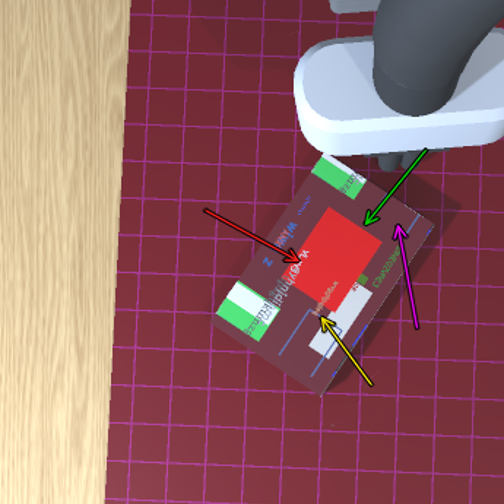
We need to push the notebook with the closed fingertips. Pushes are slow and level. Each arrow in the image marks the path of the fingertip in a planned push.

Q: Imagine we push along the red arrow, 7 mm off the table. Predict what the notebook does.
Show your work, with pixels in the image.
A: The push goes from [205, 210] to [297, 260].
In the image, it goes mostly right.
The center of mass is at [322, 274].
The push's line passes through the center of mass.
Pushing right, through the center of mass, slides it with almost no turn.
Answer: It slides along with almost no turn.
